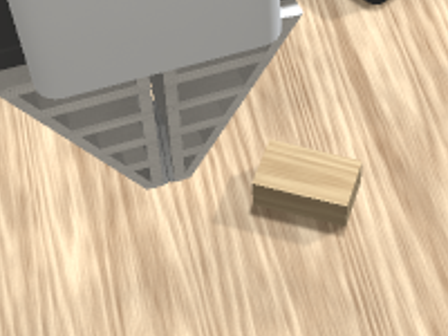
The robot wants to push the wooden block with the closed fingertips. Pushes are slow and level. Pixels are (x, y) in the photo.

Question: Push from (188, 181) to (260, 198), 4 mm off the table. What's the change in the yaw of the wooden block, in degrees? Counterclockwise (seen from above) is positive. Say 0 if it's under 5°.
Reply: 19
